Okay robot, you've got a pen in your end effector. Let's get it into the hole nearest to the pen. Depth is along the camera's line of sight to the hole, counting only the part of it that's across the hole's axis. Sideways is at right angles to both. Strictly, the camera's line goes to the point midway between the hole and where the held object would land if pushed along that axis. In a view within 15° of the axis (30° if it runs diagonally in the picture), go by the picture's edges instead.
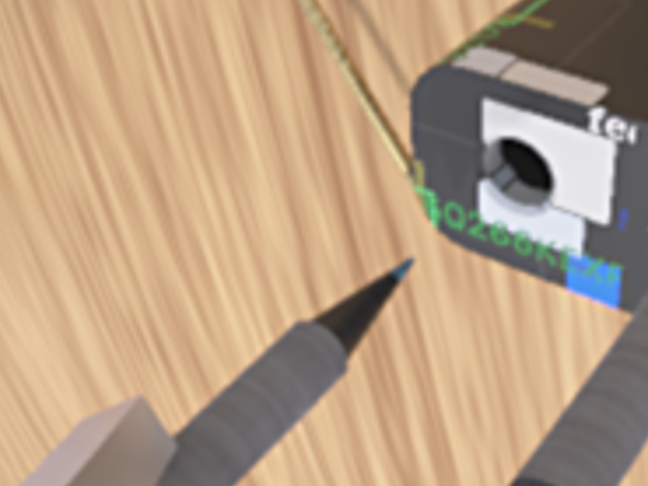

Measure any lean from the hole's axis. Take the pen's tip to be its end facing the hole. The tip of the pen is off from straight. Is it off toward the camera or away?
away

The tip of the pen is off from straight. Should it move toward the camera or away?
toward
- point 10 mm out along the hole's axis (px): [474, 216]
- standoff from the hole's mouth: 10 mm
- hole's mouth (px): [515, 175]
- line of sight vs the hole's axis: 45°
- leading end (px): [413, 259]
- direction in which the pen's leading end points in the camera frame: [0.50, -0.49, 0.72]

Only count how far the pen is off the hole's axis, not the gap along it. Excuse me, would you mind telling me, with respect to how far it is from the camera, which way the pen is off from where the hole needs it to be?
Too far from the camera

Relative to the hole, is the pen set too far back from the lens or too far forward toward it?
Too far back from the lens, 14 mm.
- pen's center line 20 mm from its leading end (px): [321, 347]
